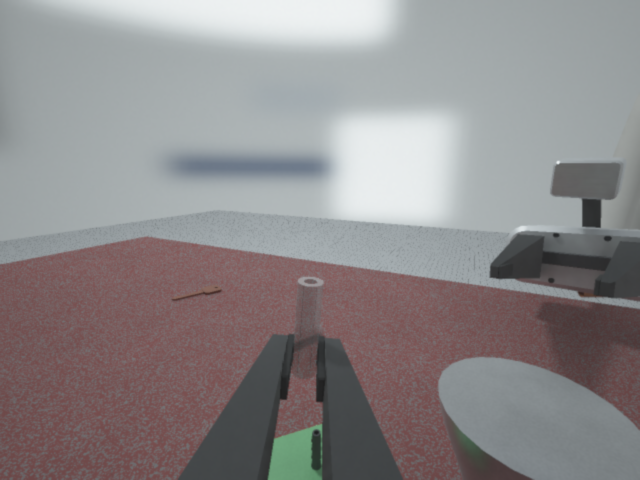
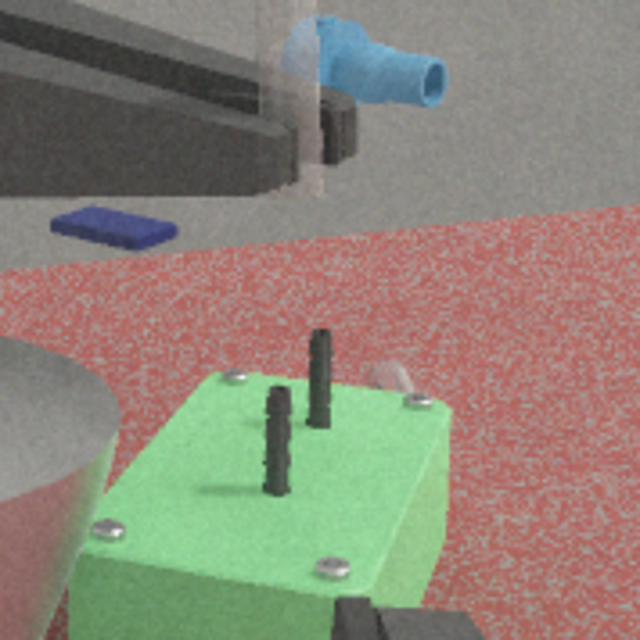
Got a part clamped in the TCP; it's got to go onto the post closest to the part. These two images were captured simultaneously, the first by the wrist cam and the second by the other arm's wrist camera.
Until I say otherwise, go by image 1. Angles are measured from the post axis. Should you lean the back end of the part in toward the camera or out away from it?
away

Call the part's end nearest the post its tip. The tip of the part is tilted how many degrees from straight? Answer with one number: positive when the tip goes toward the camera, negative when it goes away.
-2°

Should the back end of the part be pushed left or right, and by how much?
Left, 4°

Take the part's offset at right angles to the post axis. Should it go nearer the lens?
No

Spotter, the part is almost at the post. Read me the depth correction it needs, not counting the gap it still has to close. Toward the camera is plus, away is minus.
-1.7 mm

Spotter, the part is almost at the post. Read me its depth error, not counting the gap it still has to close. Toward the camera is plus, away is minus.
+1.7 mm

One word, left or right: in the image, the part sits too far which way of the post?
left

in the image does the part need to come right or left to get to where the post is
right

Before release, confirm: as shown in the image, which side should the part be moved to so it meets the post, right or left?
Right
